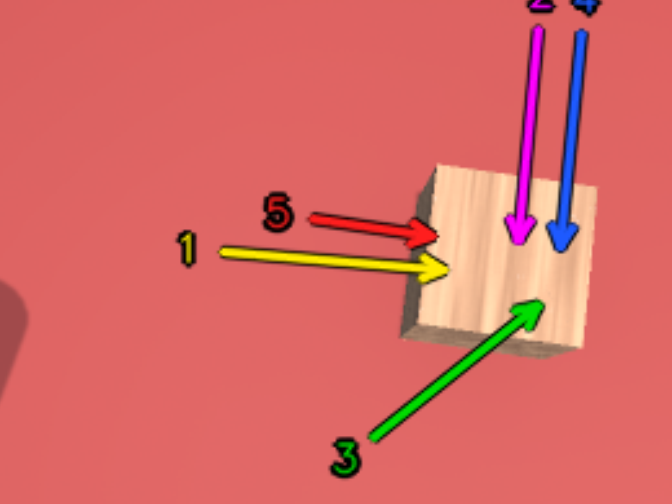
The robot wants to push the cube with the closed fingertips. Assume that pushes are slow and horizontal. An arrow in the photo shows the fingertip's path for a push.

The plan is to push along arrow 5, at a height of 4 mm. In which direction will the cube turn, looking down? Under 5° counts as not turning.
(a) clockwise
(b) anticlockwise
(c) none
a
